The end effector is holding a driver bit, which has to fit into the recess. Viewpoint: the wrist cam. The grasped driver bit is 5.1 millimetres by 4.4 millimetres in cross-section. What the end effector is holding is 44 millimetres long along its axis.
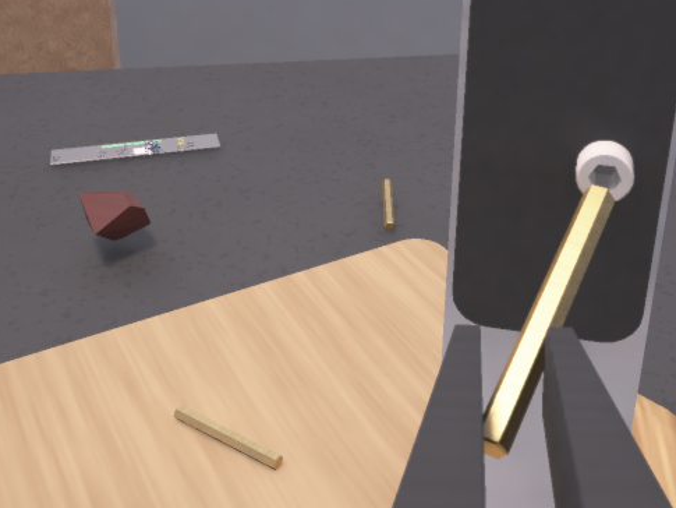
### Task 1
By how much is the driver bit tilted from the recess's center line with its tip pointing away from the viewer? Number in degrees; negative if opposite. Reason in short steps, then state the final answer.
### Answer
Tip at (600, 194)
30 mm back along its center line: (530, 353)
If it were straight, that would be at (598, 307)
The difference has a component of 64.7 px away from the viewer
At about 6.37 px/mm, that's 64.7 / 6.37 = 10.2 mm
Its back end leans asin(10.2 / 30) = 20° that way, so its tip points toward the viewer
Answer: -20

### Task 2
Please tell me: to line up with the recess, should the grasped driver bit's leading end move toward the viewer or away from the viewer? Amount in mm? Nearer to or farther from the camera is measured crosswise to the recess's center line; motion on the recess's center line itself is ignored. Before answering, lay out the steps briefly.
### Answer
Tip at (600, 194), recess at (604, 178)
Gap along the axis ≈ 3.2 mm
Pushed straight in, it lands at (600, 185)
Its miss has a component of 6.9 px away from the viewer
Scale that way ≈ 5.59 px/mm
Offset = 6.9 / 5.59 = 1.2 mm
Answer: 1.2 mm toward

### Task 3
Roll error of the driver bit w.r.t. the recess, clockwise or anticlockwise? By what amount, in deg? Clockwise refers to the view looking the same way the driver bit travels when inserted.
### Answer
2 degrees anticlockwise

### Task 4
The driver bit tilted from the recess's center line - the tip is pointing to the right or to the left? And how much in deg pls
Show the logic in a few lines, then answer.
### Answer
Tip at (600, 194)
30 mm back along its center line: (530, 353)
If it were straight, that would be at (598, 307)
The difference has a component of 69.9 px to the left
At about 7.67 px/mm, that's 69.9 / 7.67 = 9.1 mm
Its back end leans asin(9.1 / 30) = 18° that way, so its tip points to the right
Answer: 18 degrees right

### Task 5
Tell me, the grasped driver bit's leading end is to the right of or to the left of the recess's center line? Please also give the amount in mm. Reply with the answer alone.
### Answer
0.7 mm left

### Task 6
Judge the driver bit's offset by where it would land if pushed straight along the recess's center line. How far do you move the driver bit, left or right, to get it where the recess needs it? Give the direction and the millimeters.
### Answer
0.7 mm right

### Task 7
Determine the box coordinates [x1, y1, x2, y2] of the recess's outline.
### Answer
[588, 164, 621, 192]

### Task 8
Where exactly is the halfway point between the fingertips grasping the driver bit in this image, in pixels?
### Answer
(511, 366)

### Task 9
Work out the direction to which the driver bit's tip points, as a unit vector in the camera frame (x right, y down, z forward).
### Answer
[0.40, -0.64, 0.66]

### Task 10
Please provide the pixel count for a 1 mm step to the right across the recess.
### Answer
6.3

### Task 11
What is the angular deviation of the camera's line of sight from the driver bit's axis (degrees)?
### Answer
51
